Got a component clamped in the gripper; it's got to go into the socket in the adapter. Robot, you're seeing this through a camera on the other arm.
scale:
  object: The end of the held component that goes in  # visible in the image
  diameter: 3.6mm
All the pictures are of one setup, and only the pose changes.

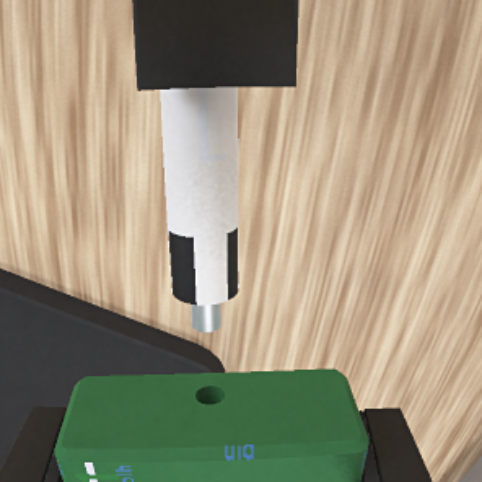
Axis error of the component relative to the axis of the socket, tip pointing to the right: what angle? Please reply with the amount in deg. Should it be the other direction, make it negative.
0
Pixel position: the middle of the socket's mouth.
[210, 395]
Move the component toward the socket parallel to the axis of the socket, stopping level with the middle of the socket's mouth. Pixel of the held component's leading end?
[210, 395]

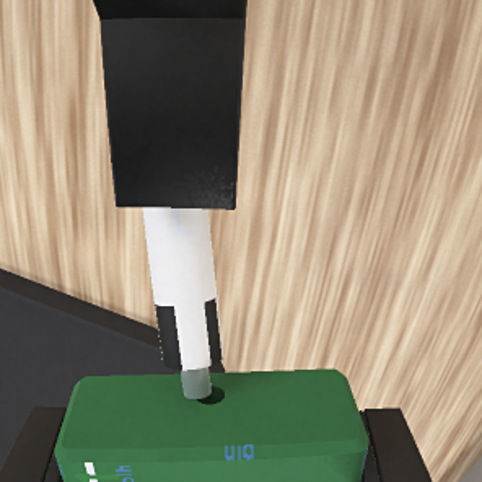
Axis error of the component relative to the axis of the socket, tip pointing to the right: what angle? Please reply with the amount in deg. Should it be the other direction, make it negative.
4
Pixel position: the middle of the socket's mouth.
[210, 395]
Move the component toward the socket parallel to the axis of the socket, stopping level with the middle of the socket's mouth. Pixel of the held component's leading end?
[198, 397]

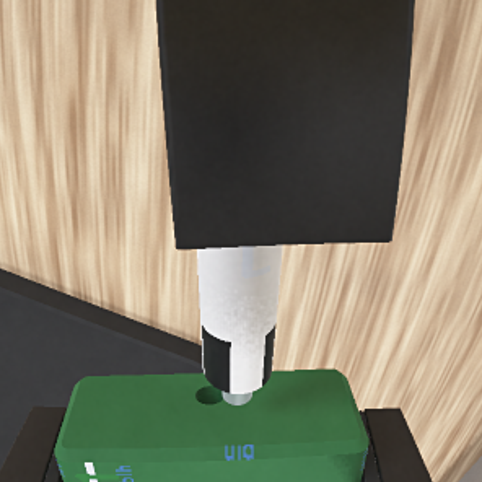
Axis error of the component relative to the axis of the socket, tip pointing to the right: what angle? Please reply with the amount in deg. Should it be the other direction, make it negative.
0
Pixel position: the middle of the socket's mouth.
[210, 395]
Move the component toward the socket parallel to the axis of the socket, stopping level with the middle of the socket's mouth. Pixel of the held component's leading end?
[237, 420]

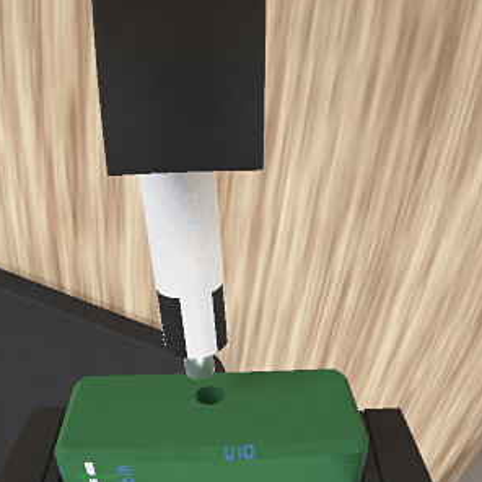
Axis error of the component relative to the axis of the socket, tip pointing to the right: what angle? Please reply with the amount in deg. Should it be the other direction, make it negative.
3
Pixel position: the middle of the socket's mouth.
[210, 395]
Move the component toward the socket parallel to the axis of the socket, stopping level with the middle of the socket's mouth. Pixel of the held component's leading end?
[202, 398]

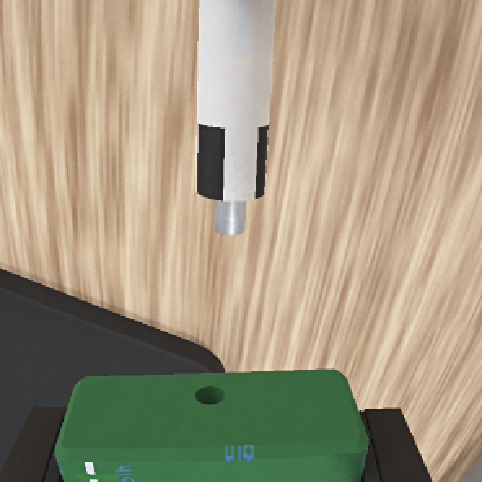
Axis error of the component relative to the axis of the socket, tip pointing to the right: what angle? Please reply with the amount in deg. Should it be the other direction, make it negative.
-2
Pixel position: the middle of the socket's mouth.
[210, 395]
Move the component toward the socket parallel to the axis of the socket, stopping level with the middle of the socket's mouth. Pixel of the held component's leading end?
[231, 379]

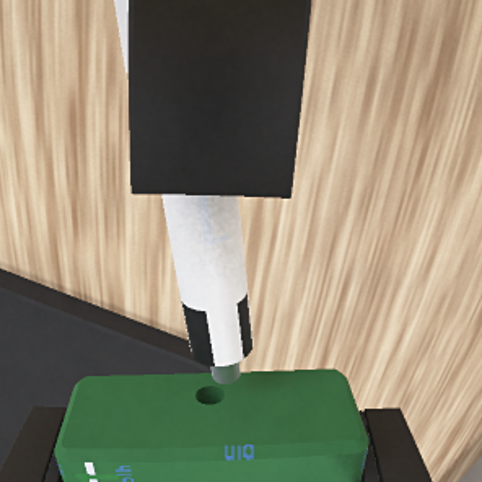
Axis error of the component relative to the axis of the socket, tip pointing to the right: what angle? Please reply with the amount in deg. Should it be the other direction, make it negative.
6
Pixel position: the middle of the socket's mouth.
[210, 395]
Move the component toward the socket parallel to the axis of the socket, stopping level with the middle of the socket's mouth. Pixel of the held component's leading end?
[226, 393]

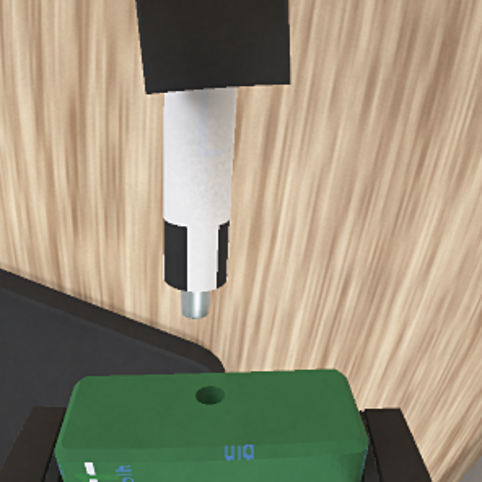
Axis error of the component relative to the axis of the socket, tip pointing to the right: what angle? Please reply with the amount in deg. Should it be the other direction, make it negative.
-3
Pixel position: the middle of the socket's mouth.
[210, 395]
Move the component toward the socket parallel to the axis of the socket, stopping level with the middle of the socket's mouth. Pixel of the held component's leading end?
[198, 378]
